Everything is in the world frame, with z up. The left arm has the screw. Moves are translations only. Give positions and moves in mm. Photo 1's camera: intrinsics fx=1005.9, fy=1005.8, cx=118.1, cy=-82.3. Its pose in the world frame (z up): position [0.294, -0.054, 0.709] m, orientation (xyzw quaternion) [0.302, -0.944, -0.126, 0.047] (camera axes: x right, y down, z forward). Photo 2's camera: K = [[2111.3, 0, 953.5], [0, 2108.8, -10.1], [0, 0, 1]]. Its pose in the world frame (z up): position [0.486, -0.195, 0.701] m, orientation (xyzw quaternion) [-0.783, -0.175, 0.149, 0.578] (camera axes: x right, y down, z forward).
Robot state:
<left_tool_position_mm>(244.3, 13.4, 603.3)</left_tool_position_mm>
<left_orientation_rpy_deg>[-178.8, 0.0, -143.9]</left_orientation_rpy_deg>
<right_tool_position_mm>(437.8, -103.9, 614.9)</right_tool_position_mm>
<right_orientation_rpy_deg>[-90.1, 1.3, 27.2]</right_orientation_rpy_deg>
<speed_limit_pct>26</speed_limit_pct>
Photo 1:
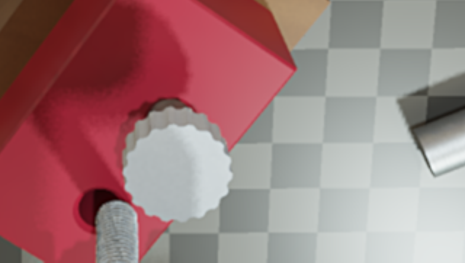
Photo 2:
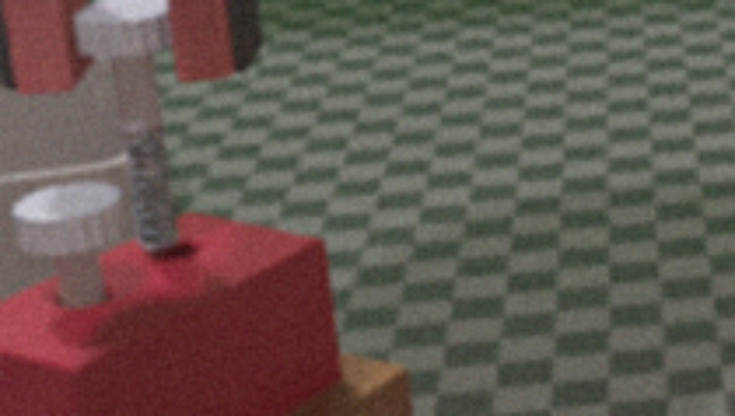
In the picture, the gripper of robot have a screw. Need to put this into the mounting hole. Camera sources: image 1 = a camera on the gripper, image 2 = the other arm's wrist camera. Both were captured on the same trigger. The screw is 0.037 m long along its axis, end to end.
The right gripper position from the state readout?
(437.8, -103.9, 614.9)

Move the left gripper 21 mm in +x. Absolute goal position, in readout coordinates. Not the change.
(265.3, 13.4, 603.3)
